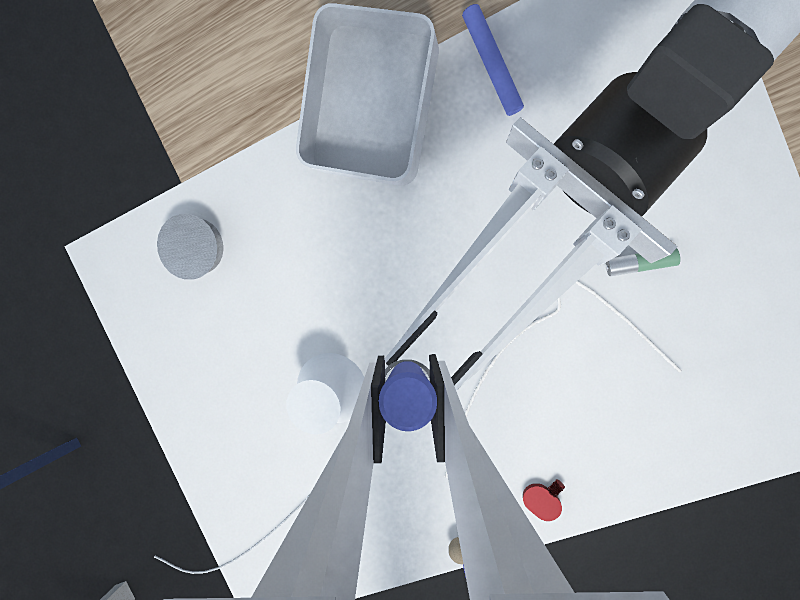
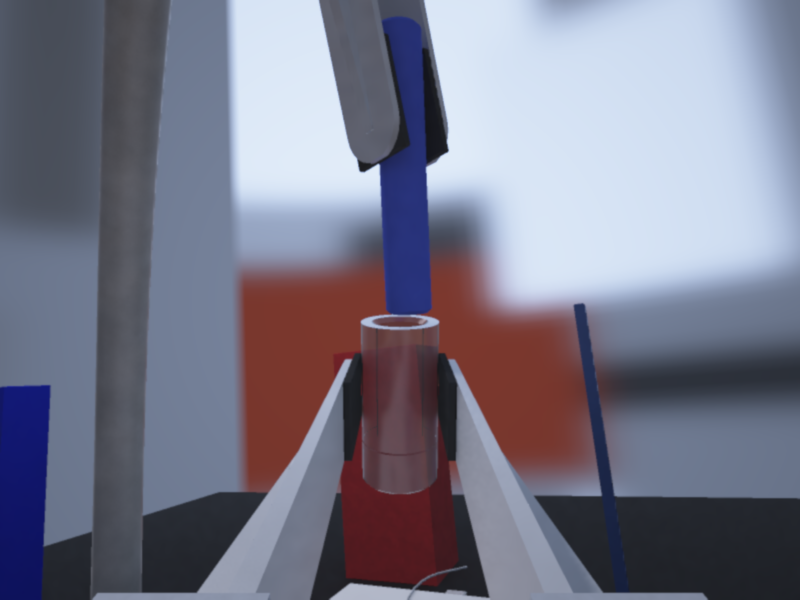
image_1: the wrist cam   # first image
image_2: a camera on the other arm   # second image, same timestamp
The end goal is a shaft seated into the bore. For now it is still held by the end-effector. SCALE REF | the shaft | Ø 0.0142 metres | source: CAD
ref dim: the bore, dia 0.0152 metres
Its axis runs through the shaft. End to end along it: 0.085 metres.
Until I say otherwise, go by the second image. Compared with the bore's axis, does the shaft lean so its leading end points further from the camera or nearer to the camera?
Nearer
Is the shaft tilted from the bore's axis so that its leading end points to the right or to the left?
Right
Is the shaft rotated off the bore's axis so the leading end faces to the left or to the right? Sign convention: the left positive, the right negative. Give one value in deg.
-3
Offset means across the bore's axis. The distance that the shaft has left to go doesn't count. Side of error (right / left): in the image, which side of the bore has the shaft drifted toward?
Right
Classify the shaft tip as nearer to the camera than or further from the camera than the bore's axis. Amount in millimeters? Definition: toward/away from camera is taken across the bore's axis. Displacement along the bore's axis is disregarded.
Nearer, 3 mm
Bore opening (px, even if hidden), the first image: (406, 388)
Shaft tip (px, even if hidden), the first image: (407, 378)
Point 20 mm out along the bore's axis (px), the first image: (406, 390)
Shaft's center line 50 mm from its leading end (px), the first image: (407, 389)
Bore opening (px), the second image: (399, 321)
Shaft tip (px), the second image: (409, 312)
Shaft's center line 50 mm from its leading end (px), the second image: (402, 148)
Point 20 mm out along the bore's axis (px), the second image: (399, 258)
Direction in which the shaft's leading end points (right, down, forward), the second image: [0.04, 0.99, 0.10]
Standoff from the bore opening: 3 mm
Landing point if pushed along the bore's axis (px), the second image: (409, 323)
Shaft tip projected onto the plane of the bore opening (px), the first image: (407, 378)
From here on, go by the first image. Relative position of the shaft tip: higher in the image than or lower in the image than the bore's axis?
Higher
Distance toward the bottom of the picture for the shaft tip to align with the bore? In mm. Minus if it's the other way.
4
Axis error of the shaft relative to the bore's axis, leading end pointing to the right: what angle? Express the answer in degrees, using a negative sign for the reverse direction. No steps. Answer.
0
